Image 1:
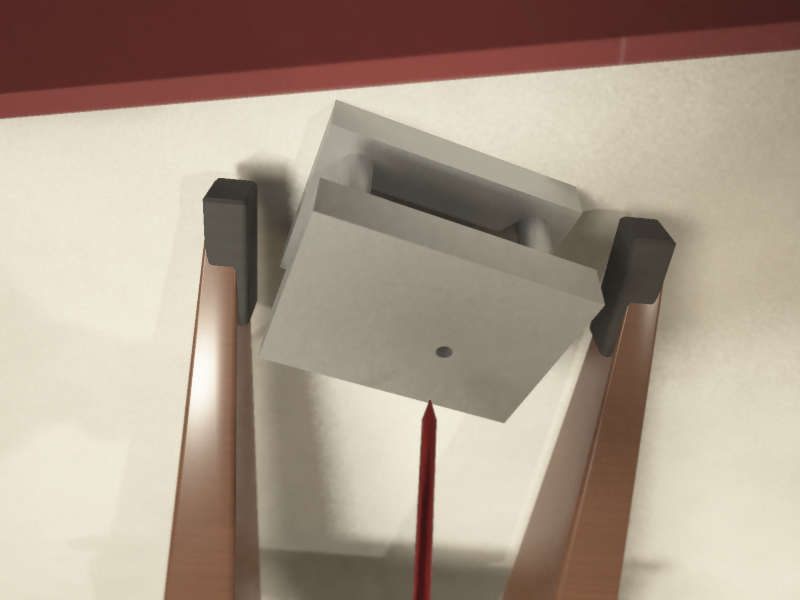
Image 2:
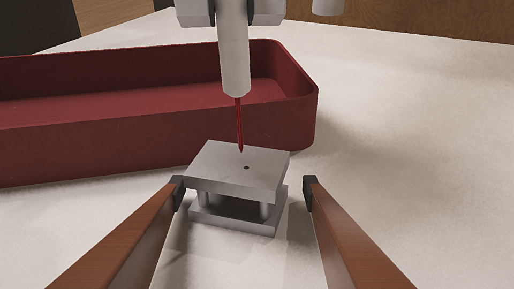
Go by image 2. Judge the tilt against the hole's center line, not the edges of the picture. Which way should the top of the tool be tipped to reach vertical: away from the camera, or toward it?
away

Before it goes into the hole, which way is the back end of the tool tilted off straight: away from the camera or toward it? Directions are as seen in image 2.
The back end is tilted 5° toward the camera.

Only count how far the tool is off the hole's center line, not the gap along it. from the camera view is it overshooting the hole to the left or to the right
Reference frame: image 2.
to the left

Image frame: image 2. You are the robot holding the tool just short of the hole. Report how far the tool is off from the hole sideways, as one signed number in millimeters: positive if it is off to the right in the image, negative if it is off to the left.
-2 mm

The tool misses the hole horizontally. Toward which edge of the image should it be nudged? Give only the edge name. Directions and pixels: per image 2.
right

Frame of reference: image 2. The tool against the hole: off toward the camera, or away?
toward the camera

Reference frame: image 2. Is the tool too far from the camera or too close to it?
Too close to the camera, by 1 mm.

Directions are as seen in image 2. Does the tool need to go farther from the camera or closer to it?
Farther from the camera, by 1 mm.
